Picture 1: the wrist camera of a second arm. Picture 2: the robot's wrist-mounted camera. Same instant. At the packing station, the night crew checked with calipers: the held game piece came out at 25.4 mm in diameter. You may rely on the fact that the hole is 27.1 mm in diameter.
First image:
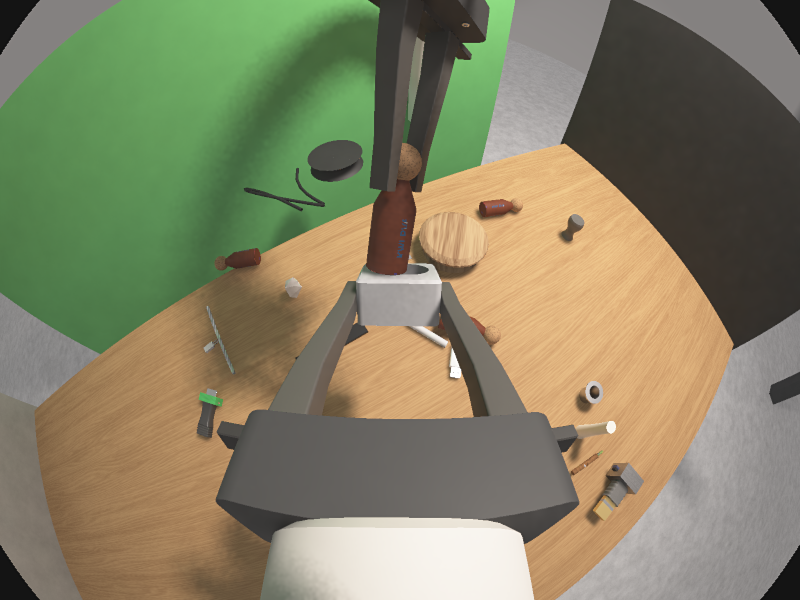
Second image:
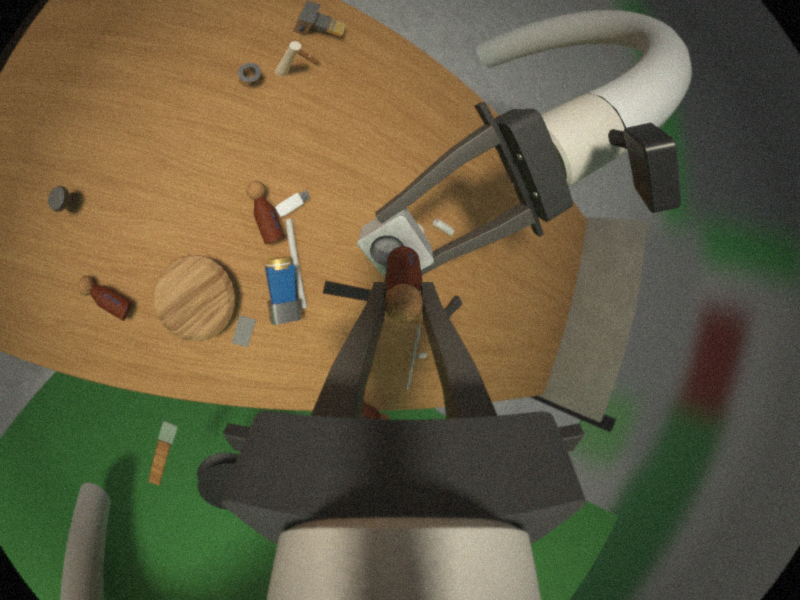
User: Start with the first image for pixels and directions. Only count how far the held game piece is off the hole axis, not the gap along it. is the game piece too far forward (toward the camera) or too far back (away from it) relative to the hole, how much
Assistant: too far forward, 6.0 mm
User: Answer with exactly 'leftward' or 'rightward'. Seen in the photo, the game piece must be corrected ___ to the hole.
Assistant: rightward
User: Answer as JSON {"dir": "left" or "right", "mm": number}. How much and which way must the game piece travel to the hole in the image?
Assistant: {"dir": "right", "mm": 13.4}
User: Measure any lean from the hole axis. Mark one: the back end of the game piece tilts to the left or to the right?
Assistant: right
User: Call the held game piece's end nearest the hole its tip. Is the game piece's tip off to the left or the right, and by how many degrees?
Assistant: The left, 7°
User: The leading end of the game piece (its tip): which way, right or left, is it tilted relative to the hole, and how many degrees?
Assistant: Left, 7°
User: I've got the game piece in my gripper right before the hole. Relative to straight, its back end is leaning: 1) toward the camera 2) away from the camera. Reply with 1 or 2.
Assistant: 1
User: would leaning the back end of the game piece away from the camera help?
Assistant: yes
